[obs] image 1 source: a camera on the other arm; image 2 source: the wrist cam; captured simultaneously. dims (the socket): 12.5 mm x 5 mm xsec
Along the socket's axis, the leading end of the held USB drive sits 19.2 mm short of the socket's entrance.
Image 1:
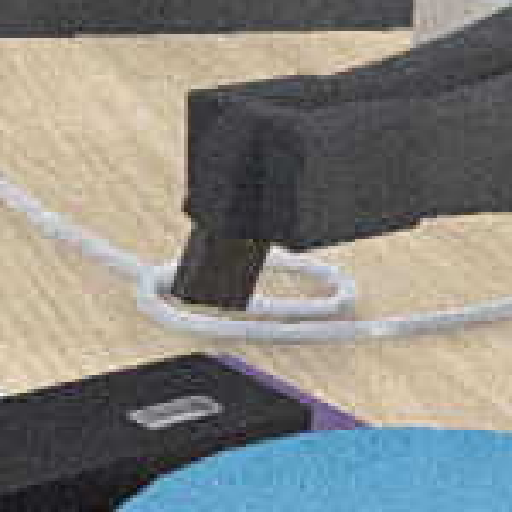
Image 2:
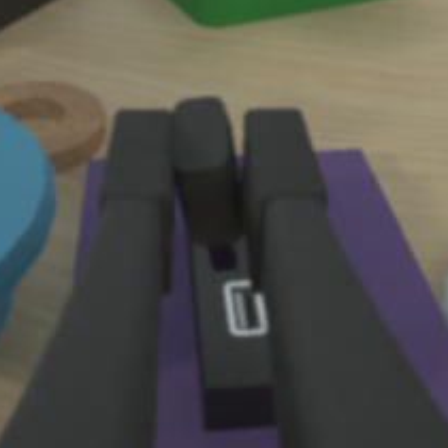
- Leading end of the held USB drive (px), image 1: (207,301)
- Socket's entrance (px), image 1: (175,411)
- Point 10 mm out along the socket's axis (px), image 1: (177,351)
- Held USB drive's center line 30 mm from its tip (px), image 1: (277,113)
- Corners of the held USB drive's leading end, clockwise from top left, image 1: (167,291), (230,298), (246,311), (183,304)
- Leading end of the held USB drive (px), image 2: (223,243)
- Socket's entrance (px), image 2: (245,307)
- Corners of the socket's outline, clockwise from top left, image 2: (229,286), (253,284), (262,329), (236,331)
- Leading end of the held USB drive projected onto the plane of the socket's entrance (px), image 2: (220,314)
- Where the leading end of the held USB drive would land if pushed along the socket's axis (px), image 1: (202,420)
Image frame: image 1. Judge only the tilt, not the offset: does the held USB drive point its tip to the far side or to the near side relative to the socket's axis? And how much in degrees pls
Near side, 1.0°
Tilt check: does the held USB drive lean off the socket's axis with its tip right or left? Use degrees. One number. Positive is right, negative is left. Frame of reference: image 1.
-17.2
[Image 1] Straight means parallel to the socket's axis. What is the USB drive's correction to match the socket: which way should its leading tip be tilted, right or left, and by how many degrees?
Right, 17.2 degrees
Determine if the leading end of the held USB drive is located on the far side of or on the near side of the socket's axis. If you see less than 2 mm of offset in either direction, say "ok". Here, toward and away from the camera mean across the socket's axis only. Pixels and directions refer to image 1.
Near side
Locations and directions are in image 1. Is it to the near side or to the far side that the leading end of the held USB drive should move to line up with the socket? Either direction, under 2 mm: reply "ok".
Far side
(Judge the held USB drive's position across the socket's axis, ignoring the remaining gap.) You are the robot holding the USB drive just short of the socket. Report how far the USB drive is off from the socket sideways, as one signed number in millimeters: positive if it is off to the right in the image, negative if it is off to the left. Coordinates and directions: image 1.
+4.2 mm
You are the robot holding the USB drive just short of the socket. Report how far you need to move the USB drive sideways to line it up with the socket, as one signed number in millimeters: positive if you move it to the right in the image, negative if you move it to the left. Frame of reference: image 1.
-4.2 mm
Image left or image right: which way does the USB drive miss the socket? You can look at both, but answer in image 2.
Image left
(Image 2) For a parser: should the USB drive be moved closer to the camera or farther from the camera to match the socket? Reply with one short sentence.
It should be moved farther from the camera.
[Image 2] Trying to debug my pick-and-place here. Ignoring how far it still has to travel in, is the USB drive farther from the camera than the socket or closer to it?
Closer
